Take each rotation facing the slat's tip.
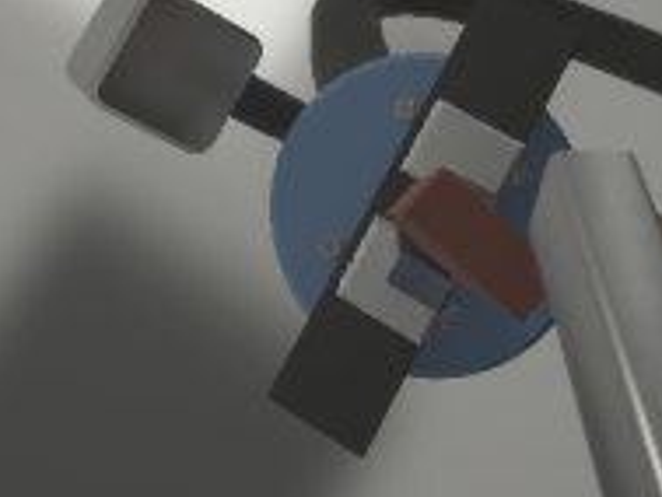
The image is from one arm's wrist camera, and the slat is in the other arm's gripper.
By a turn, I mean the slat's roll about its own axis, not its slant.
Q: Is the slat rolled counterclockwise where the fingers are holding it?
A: no
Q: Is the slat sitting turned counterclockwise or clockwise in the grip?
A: clockwise
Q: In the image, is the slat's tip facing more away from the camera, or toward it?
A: toward
